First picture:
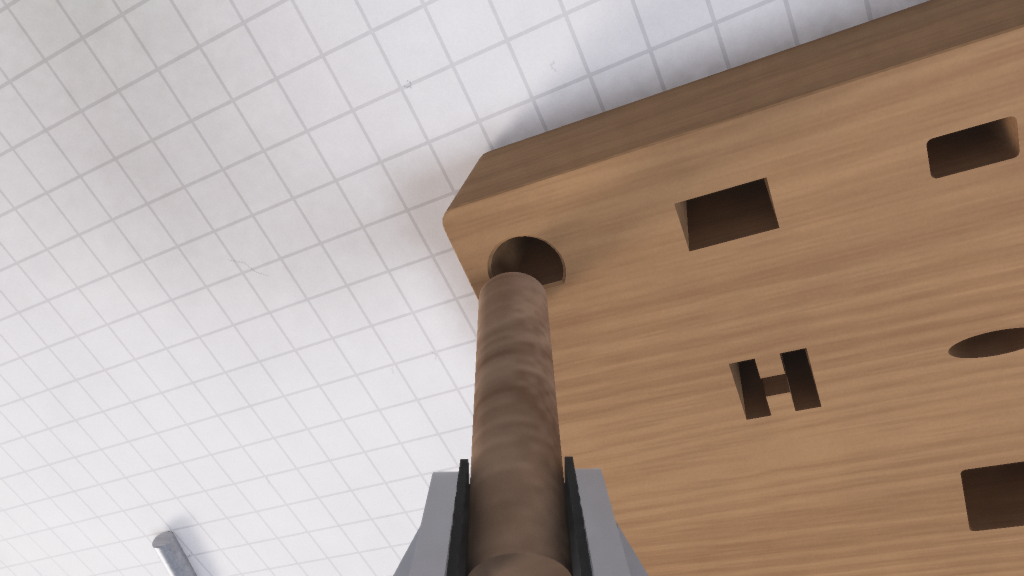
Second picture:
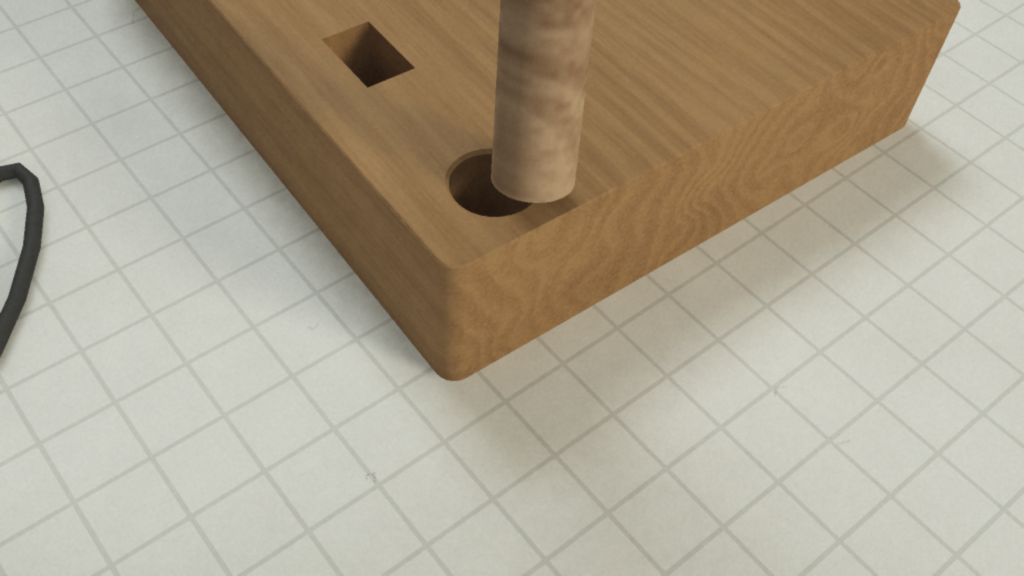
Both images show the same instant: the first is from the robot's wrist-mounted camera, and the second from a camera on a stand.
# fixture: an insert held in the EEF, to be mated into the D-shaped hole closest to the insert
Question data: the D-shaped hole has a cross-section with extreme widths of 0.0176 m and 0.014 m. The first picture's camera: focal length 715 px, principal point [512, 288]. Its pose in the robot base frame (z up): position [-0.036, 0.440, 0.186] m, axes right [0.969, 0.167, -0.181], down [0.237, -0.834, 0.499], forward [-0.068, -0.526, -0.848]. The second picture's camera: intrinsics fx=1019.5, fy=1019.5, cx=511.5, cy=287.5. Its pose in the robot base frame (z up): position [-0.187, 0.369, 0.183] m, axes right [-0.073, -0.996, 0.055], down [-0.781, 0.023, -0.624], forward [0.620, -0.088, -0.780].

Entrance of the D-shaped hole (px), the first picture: [526, 270]
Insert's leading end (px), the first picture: [512, 300]
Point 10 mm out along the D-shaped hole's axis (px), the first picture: [519, 291]
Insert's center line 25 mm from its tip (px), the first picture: [514, 367]
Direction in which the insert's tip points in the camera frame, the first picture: [-0.01, -0.55, 0.83]
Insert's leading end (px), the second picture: [533, 178]
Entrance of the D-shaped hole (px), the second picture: [492, 181]
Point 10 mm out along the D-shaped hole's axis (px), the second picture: [495, 144]
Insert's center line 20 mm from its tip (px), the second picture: [540, 87]
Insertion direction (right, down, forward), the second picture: [-0.05, 0.62, 0.78]
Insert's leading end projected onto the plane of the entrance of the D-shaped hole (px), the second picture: [532, 186]
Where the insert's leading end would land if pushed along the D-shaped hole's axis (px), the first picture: [514, 295]

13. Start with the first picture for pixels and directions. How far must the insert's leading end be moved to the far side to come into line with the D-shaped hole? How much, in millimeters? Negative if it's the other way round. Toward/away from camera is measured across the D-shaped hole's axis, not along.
-7.9

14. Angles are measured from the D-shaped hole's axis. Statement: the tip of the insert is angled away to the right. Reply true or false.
false

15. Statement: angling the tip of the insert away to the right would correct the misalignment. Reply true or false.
true

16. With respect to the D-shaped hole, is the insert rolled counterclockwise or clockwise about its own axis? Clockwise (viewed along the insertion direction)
Counterclockwise

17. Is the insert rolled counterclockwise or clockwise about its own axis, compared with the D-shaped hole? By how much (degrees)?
9° counterclockwise
